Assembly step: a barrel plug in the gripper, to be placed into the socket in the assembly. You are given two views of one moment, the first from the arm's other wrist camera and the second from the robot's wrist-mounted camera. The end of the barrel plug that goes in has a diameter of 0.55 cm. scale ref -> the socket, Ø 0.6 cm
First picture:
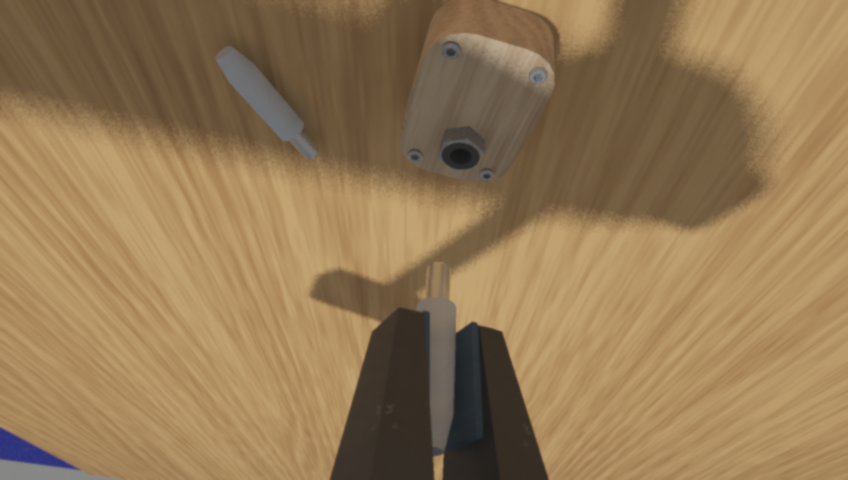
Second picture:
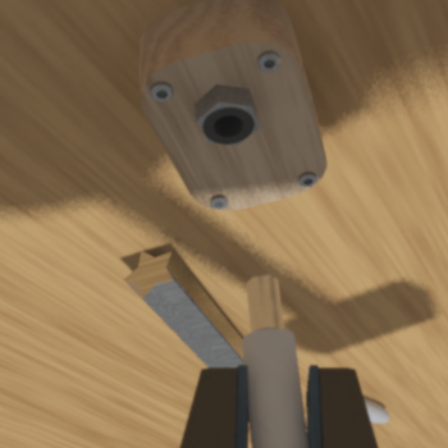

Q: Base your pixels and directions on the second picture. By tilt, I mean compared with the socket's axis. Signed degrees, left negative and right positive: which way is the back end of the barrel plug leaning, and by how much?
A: -2°
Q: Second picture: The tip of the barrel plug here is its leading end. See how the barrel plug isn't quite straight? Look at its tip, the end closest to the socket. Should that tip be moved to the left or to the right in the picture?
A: Left
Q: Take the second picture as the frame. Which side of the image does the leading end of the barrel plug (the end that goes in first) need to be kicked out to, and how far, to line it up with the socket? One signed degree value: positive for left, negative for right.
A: 2°
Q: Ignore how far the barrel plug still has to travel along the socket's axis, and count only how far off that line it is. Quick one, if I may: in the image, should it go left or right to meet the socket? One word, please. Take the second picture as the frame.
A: left
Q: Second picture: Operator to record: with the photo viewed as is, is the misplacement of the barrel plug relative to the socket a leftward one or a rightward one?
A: Rightward
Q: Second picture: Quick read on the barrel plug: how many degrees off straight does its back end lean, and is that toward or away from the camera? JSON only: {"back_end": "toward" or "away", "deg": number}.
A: {"back_end": "away", "deg": 4}
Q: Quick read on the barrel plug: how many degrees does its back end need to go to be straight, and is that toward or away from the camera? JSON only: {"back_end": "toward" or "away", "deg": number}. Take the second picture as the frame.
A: {"back_end": "toward", "deg": 4}
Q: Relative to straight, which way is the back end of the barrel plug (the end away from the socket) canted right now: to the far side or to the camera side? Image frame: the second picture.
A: Far side
